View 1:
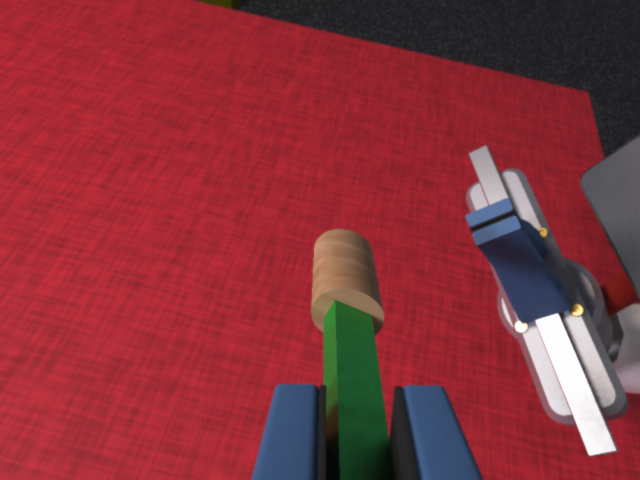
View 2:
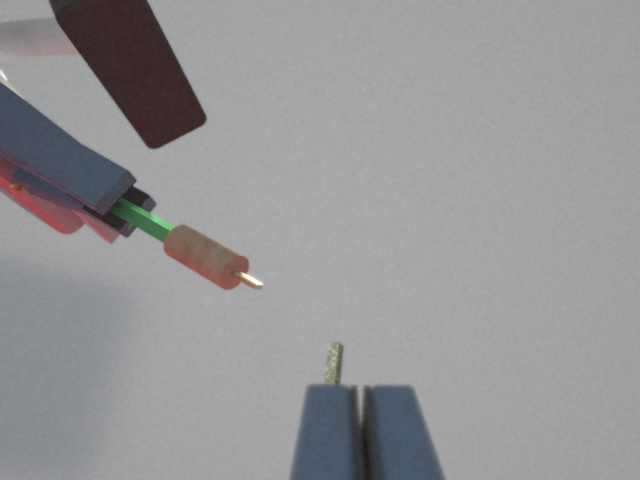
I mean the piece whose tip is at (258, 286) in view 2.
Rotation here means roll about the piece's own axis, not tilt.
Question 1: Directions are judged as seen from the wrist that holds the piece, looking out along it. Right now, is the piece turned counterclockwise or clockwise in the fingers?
Clockwise

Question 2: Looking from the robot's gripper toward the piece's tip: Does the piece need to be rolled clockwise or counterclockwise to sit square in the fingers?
Counterclockwise

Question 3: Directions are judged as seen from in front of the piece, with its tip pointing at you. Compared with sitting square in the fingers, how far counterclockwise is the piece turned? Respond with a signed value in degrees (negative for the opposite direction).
26

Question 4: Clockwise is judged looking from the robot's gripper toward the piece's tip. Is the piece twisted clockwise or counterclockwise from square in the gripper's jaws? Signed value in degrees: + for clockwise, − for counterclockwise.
26
